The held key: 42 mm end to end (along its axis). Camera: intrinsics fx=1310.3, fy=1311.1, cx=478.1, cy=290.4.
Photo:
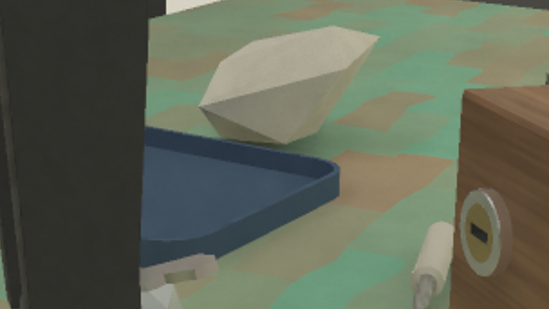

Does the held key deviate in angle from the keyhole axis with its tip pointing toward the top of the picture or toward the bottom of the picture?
up

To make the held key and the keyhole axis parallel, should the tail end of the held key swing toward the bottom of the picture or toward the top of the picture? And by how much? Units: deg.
9 deg up

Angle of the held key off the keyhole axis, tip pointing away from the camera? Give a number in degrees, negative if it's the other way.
-13

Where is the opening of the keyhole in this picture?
[478, 233]

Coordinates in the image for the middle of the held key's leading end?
[216, 262]

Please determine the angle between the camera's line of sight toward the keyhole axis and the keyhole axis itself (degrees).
63

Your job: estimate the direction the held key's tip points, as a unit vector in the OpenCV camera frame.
[0.94, -0.26, 0.23]

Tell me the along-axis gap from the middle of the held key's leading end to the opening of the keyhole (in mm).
66.5

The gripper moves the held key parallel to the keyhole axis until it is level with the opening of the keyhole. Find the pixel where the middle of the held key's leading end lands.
[482, 234]

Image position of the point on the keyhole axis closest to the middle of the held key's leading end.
[213, 260]
